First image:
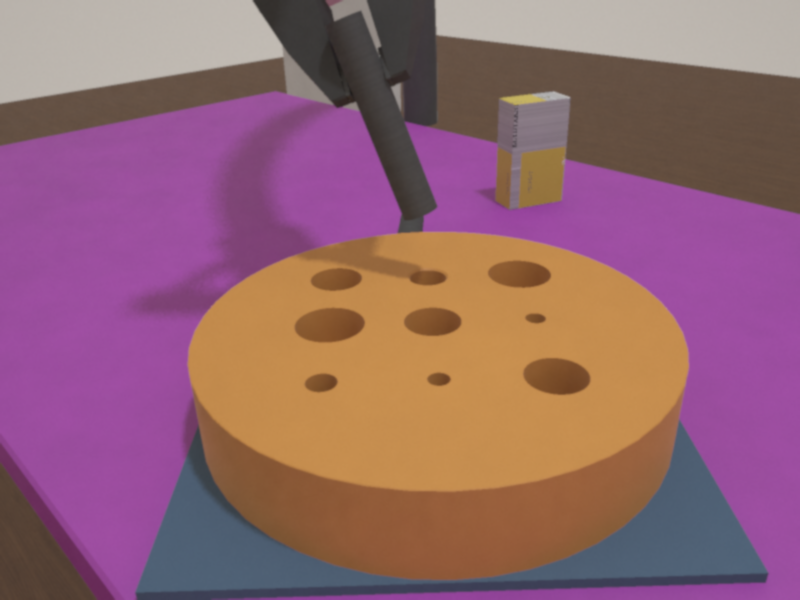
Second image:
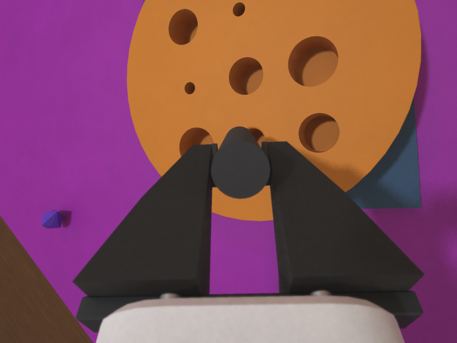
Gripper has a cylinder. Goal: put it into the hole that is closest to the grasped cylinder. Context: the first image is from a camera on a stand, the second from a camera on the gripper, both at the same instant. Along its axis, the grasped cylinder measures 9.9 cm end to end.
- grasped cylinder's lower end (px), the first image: [420, 212]
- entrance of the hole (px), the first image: [427, 276]
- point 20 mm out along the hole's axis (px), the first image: [427, 241]
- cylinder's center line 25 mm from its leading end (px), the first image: [402, 167]
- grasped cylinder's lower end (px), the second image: [239, 140]
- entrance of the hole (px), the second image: [252, 141]
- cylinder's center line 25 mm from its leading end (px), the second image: [239, 145]
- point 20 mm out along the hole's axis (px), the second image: [243, 141]
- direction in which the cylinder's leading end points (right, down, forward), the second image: [0.03, -0.20, 0.98]
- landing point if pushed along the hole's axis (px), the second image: [256, 140]
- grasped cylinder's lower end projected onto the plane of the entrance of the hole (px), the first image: [421, 276]

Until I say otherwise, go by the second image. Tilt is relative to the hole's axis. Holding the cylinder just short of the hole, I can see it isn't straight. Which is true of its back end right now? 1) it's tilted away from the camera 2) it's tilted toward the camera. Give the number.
2

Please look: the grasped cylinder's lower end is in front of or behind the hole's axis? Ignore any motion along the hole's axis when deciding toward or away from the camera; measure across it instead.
in front

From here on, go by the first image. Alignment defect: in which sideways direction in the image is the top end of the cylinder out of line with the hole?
Left

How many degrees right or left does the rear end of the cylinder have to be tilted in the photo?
20.6° right.
